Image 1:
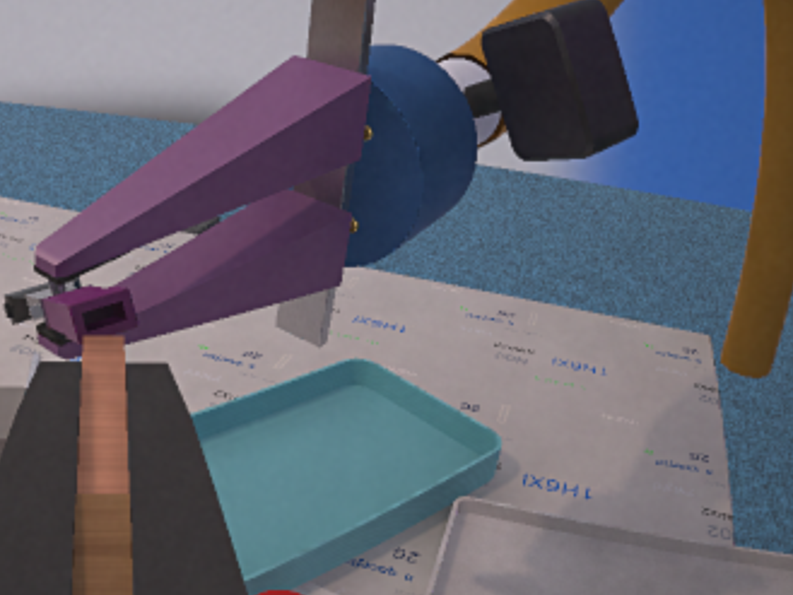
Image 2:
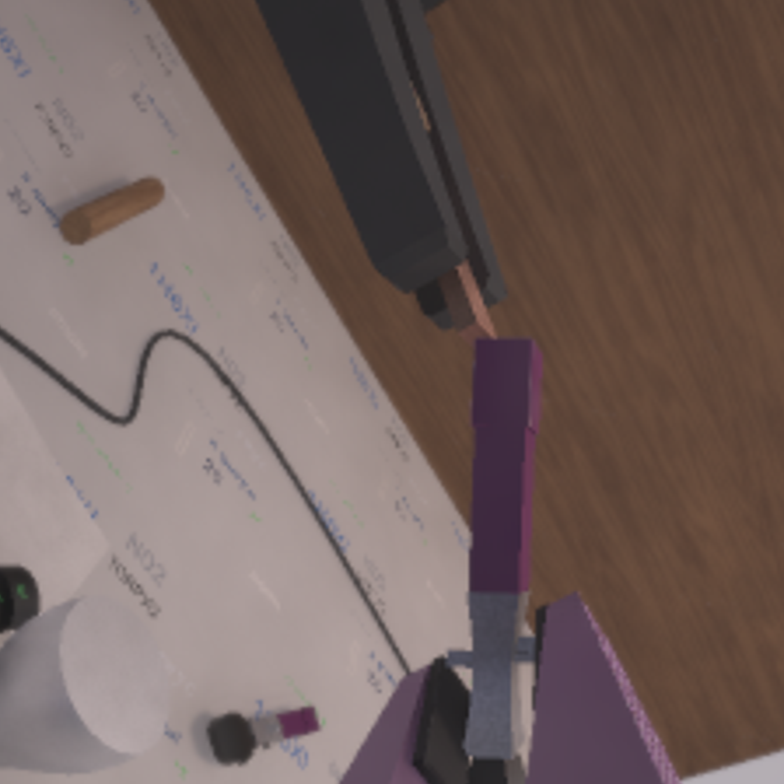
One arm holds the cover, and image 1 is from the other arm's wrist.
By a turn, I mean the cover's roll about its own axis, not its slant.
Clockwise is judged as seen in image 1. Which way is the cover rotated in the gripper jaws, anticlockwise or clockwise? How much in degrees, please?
9 deg anticlockwise
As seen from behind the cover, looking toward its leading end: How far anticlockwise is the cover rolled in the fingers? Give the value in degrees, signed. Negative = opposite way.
-9
